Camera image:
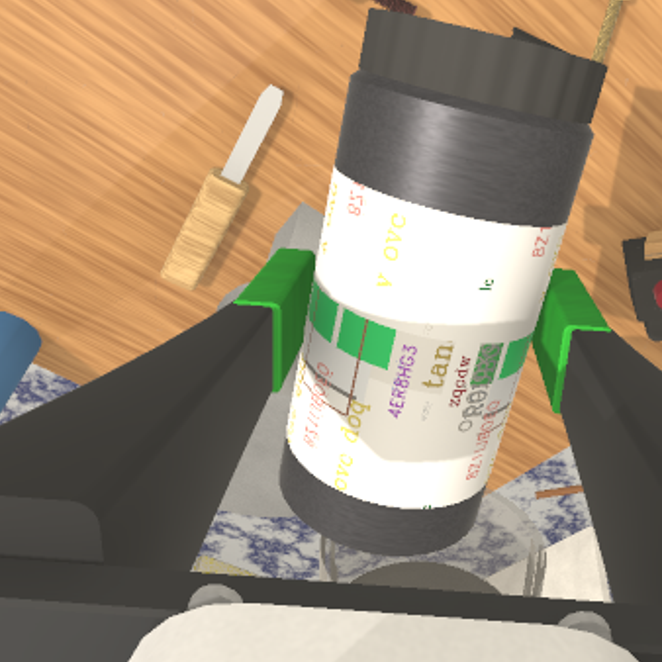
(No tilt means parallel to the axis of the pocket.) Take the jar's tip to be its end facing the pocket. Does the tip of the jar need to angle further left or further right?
Further right
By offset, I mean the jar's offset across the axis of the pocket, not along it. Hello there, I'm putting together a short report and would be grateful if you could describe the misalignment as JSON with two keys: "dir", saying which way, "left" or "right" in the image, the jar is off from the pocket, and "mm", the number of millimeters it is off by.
{"dir": "left", "mm": 16}
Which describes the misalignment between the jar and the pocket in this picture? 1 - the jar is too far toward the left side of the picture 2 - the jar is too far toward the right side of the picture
1
